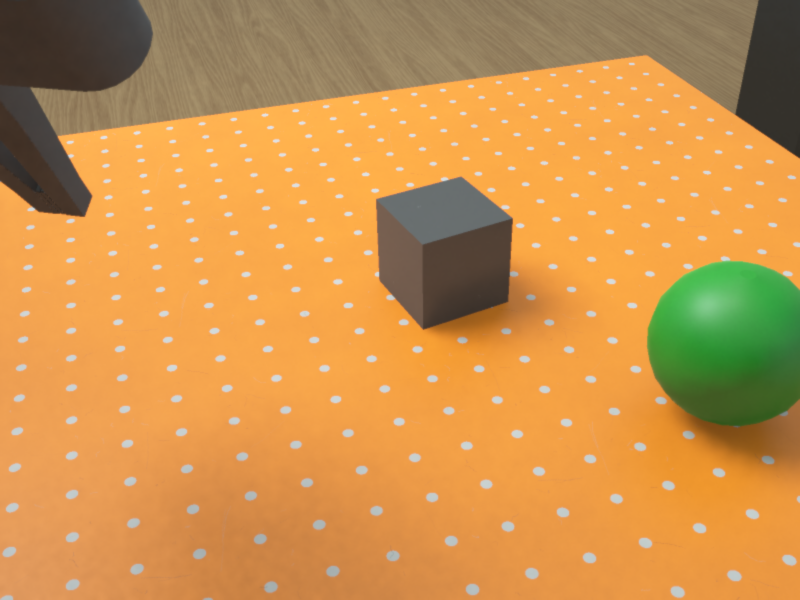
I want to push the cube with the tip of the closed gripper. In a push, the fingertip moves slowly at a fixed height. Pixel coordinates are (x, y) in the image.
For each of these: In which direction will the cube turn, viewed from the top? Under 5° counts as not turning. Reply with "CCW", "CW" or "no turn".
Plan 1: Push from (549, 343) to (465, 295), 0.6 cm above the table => no turn
